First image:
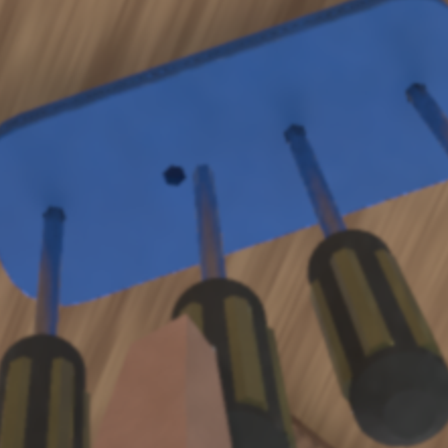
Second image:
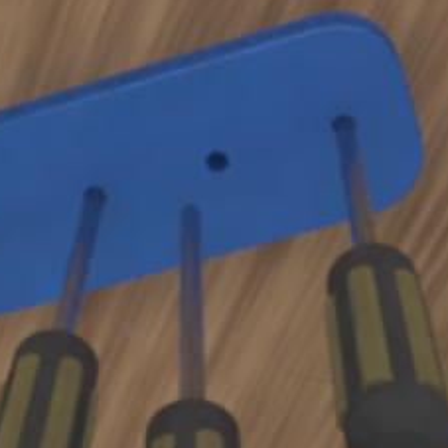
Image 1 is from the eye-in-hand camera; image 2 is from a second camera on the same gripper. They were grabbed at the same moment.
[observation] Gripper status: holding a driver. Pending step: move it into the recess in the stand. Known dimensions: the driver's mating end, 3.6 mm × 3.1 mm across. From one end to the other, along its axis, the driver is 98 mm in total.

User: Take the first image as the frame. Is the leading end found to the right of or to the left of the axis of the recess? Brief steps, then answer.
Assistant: Leading end at (203, 173), recess at (174, 175)
Gap along the axis ≈ 11.0 mm
Pushed straight in, it lands at (198, 150)
Its miss has a component of 28.0 px right
Scale that way ≈ 5.62 px/mm
Offset = 28.0 / 5.62 = 5.0 mm
Final answer: right

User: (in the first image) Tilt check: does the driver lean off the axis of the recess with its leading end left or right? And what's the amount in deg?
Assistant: 2 degrees right

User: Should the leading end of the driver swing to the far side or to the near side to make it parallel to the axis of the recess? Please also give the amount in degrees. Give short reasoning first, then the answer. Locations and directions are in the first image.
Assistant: Leading end at (203, 173)
50 mm back along its center line: (215, 289)
If it were straight, that would be at (230, 306)
The difference has a component of 18.4 px to the near side
At about 6.73 px/mm, that's 18.4 / 6.73 = 2.7 mm
Its tail end leans asin(2.7 / 50) = 3° that way, so its leading end points to the far side
Final answer: 3 degrees to the near side

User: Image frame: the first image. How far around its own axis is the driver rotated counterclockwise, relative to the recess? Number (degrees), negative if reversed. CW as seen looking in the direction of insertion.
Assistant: 14

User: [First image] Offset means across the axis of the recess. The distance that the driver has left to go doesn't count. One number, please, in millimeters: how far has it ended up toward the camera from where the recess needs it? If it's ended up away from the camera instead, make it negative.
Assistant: +3.9 mm

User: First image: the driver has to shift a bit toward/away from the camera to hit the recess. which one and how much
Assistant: away, 3.9 mm
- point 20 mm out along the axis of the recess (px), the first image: (180, 219)
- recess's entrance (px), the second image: (217, 161)
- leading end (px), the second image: (190, 212)
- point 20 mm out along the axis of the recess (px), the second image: (215, 211)
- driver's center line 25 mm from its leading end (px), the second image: (191, 291)
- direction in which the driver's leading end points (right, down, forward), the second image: [0.01, -0.48, 0.88]
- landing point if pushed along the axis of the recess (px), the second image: (192, 185)

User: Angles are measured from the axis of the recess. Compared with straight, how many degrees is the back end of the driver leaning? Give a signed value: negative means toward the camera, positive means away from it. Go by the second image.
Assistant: +3°

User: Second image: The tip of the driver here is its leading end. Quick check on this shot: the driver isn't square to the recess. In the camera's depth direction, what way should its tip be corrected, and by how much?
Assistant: Away from the camera, 3°

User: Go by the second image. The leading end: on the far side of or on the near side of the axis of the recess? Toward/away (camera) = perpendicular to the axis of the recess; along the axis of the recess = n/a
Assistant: far side

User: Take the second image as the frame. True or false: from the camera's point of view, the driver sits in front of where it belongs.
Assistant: False
